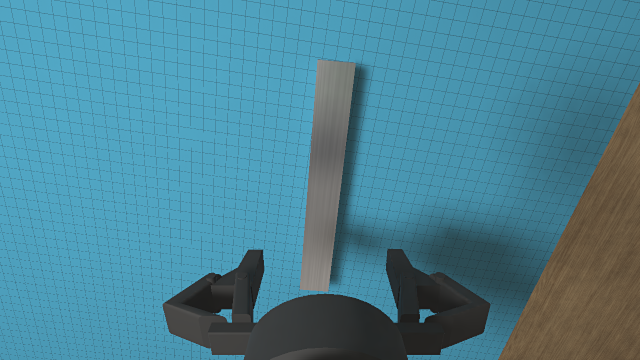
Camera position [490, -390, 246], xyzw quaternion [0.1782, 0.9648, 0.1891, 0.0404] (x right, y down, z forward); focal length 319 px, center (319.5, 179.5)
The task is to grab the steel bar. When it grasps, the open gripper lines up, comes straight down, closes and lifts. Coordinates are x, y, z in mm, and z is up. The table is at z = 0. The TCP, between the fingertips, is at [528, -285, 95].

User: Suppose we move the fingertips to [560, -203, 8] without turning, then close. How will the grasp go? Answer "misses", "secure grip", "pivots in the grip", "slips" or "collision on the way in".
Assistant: pivots in the grip
